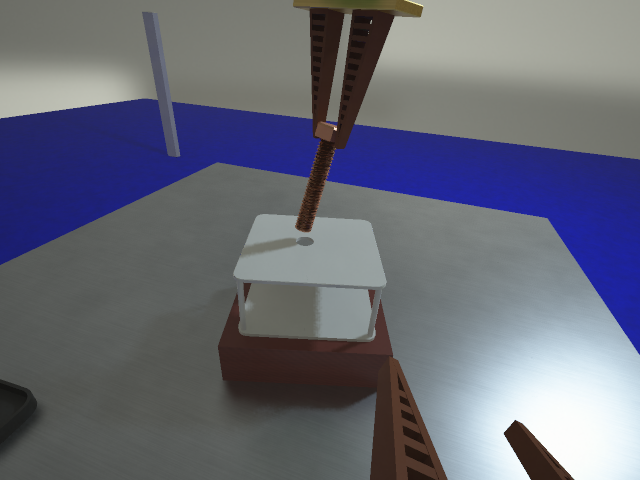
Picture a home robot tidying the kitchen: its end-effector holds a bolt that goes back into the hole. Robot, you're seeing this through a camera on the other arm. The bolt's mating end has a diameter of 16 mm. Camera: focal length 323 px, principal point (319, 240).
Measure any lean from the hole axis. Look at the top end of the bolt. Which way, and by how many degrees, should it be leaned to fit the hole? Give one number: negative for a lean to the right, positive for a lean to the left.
+13°
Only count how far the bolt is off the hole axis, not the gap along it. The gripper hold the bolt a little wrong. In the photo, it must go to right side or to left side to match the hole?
Right side
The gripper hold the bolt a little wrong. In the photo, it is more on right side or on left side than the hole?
Left side
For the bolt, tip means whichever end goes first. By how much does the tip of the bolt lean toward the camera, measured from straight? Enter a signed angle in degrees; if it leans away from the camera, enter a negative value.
6°
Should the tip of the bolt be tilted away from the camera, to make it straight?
Yes
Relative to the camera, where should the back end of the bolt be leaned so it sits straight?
Toward the camera
